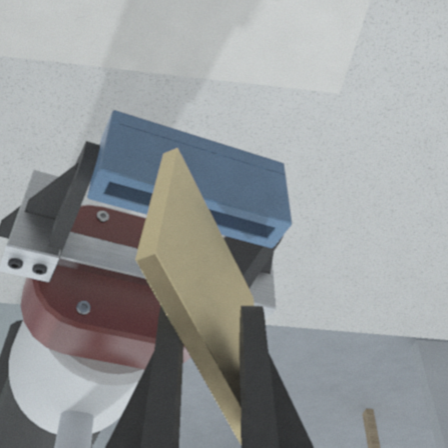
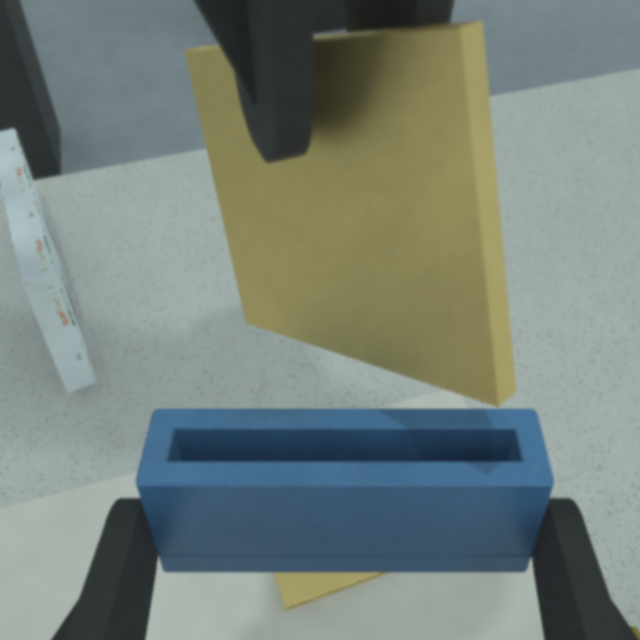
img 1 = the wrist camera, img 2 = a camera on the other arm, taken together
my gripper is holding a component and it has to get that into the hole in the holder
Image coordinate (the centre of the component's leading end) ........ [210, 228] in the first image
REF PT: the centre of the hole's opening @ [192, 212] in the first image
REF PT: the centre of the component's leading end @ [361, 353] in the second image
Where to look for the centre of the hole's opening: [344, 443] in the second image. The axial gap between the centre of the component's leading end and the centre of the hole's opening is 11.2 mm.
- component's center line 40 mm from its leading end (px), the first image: [205, 333]
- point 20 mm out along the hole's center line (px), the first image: [189, 270]
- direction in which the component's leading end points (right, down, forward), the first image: [0.01, -0.31, 0.95]
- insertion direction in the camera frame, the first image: [0.00, -0.63, 0.78]
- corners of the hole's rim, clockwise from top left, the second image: [174, 427], [515, 427], [522, 460], [166, 460]
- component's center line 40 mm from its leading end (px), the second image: [317, 93]
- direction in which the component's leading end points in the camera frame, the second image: [0.16, 0.93, 0.33]
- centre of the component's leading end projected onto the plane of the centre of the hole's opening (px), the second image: [360, 400]
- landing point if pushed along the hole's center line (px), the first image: [210, 197]
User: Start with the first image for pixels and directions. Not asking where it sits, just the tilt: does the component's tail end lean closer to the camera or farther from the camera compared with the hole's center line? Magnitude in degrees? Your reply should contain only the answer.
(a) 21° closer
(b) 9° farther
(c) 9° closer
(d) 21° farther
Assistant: a
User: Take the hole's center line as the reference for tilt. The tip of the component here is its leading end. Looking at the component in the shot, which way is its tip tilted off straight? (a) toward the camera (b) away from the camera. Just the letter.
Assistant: b
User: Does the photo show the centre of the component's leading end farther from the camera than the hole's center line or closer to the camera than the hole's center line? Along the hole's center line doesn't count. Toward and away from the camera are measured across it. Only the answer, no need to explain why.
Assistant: closer
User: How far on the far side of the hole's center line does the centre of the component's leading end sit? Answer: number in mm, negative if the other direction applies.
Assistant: -7
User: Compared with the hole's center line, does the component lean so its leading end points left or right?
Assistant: right
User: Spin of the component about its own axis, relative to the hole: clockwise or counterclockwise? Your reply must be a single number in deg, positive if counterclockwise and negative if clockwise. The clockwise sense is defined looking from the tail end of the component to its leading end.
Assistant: -42
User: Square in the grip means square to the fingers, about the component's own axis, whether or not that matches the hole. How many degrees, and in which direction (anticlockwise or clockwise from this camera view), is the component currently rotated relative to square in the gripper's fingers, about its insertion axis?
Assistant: 25°, anticlockwise
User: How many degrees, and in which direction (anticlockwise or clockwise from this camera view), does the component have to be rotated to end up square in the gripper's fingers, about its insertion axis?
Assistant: 25°, clockwise
